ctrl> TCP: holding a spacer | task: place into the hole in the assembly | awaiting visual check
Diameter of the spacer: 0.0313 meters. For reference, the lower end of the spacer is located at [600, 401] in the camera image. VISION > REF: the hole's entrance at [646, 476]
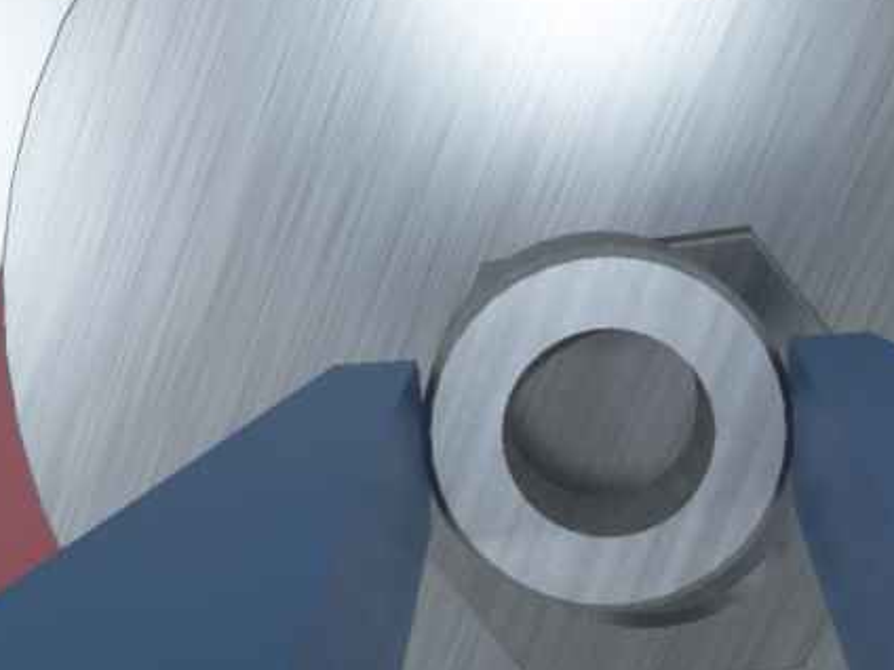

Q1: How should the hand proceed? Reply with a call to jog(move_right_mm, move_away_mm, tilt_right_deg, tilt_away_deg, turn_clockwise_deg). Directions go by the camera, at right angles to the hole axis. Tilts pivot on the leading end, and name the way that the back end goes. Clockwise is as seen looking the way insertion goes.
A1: jog(3.8, 13.8, -3, 6, 0)

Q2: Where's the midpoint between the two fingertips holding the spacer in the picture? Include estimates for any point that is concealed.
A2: [606, 428]

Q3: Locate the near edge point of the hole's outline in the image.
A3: [633, 328]

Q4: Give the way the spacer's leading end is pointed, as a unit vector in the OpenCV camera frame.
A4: [-0.02, -0.15, 0.99]

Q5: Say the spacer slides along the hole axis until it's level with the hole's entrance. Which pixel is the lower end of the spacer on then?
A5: [597, 351]
